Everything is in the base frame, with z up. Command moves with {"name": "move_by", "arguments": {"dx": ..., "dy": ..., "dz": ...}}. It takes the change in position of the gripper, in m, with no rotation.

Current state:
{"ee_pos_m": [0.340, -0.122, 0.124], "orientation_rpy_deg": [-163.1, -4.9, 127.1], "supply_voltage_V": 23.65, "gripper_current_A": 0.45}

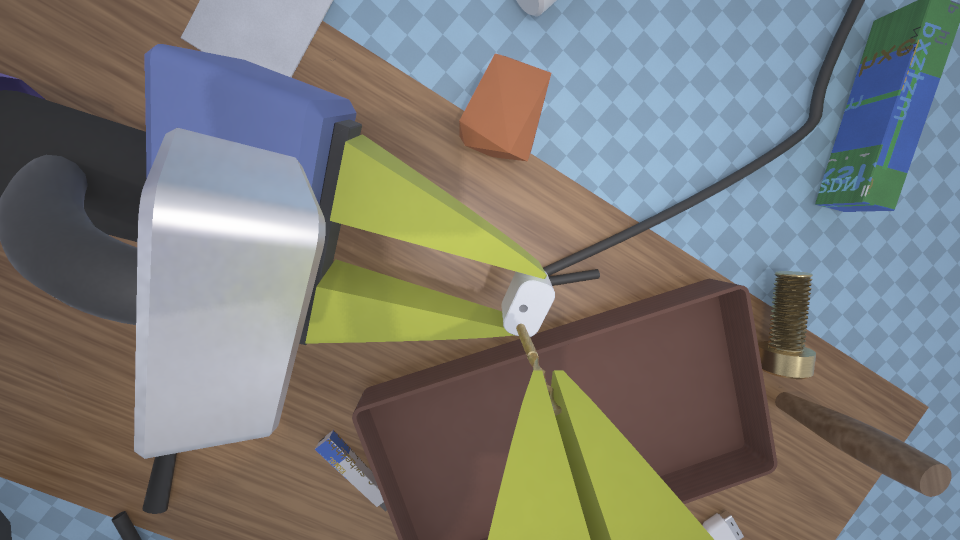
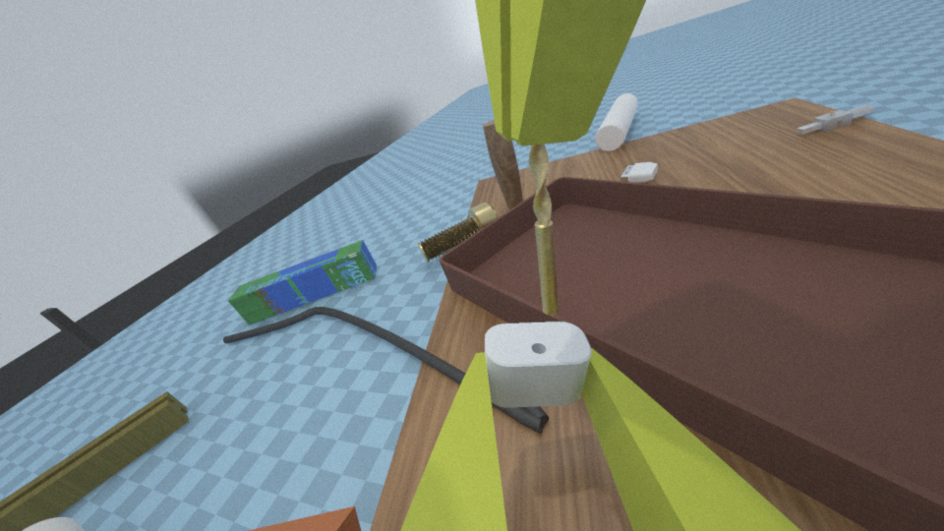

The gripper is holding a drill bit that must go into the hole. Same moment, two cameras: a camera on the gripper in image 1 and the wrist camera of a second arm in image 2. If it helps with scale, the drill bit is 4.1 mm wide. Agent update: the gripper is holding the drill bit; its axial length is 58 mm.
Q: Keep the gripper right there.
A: {"name": "move_by", "arguments": {"dx": 0.000, "dy": 0.000, "dz": 0.000}}
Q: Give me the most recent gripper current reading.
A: 0.45 A
